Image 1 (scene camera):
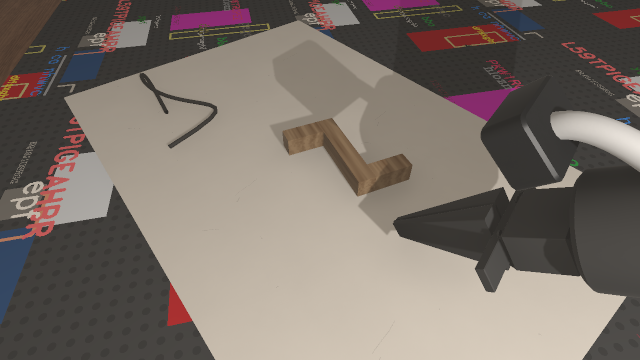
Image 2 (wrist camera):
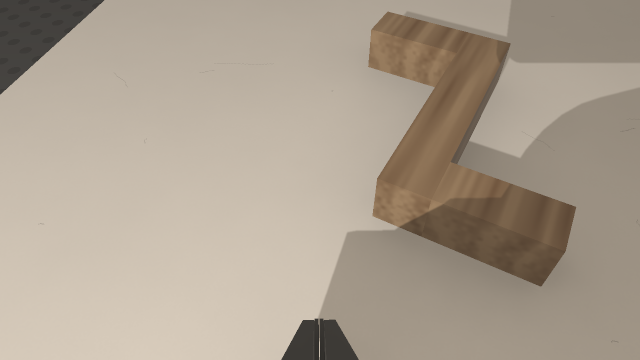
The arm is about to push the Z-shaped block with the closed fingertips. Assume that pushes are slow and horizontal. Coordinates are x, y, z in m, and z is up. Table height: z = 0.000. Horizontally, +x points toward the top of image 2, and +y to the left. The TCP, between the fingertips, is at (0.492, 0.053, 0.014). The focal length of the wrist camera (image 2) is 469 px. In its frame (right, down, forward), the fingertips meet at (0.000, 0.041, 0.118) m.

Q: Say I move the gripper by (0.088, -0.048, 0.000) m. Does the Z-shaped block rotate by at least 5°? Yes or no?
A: No
